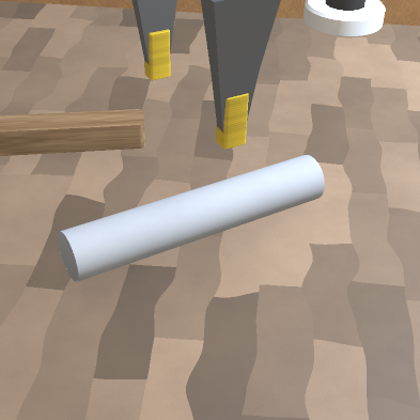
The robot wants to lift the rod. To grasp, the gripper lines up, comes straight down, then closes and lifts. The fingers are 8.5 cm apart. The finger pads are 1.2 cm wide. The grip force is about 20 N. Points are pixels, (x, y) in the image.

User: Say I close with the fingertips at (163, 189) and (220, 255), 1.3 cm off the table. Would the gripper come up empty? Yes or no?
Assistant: No
